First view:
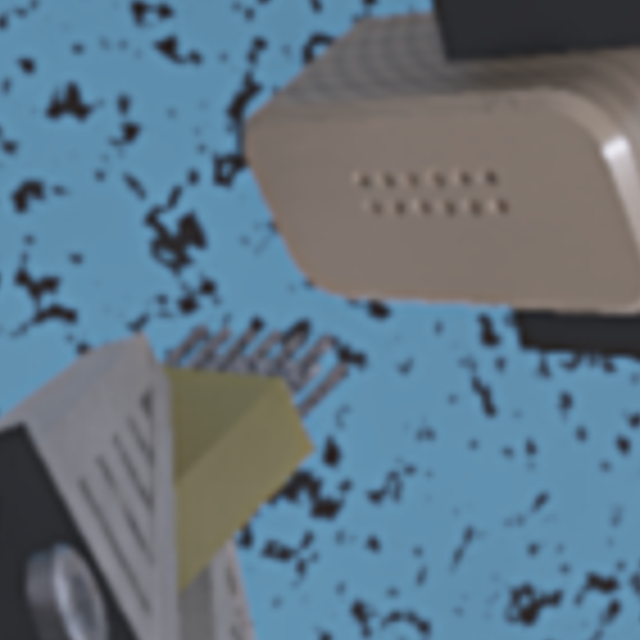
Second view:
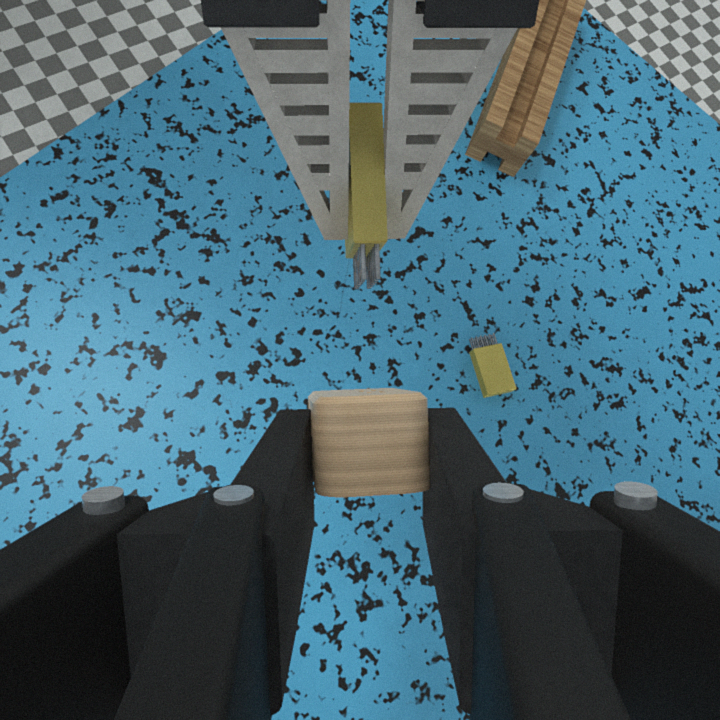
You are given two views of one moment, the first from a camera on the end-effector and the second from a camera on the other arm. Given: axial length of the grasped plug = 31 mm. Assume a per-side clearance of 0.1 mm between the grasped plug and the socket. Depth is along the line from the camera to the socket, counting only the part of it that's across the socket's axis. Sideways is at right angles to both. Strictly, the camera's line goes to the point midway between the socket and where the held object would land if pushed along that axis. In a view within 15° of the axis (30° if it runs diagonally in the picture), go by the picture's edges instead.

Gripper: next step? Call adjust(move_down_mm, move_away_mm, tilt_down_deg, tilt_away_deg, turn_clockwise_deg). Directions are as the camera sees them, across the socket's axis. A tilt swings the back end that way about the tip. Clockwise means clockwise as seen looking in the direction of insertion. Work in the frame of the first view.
adjust(0.0, 0.0, 0, 0, 0)

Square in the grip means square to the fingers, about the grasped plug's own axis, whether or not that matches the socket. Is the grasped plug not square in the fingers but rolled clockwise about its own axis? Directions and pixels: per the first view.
no

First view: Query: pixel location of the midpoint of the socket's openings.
[428, 193]

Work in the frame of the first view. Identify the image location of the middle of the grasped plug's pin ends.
[271, 347]

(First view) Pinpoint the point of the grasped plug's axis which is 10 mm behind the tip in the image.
[185, 433]

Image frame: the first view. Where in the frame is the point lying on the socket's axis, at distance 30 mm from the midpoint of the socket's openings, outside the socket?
[188, 430]

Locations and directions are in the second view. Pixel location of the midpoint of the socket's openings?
[370, 391]

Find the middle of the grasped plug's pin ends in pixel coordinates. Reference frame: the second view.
[366, 284]

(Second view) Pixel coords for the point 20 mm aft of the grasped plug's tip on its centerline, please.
[362, 179]

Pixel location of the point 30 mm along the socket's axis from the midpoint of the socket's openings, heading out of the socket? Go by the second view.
[364, 233]

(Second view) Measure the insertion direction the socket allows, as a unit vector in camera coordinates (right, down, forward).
[0.04, 1.00, -0.02]

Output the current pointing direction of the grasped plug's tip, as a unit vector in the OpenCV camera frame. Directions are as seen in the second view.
[0.04, 1.00, -0.01]

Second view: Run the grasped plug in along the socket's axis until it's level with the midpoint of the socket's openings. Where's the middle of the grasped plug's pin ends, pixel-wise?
[370, 391]

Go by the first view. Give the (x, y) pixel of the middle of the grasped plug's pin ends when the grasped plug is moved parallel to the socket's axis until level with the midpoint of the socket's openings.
[428, 193]
